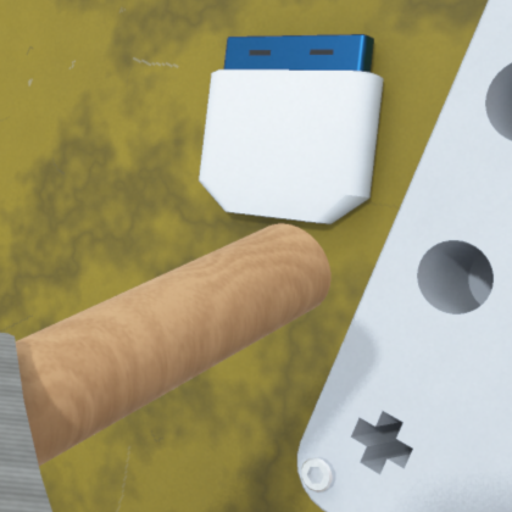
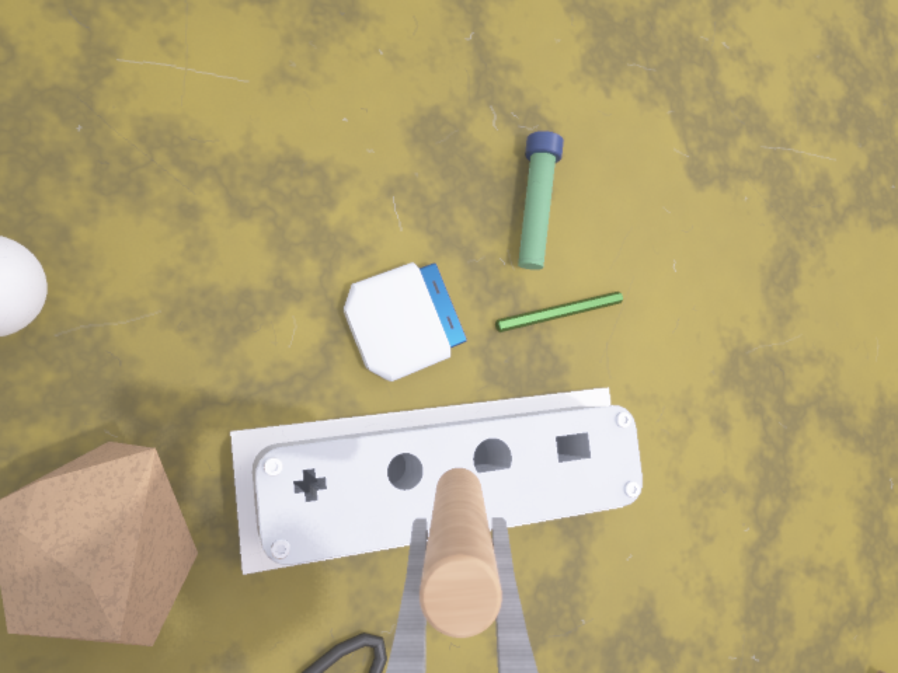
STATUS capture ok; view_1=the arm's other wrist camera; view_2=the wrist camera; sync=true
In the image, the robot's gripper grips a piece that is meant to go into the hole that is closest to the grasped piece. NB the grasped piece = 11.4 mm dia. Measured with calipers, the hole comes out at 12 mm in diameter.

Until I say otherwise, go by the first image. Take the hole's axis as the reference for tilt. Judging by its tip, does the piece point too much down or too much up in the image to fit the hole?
up
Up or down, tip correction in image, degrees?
Down 18.4°
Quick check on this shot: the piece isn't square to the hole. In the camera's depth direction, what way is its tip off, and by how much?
Toward the camera, 4.5°
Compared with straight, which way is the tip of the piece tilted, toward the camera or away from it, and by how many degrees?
Toward the camera, 4.5°
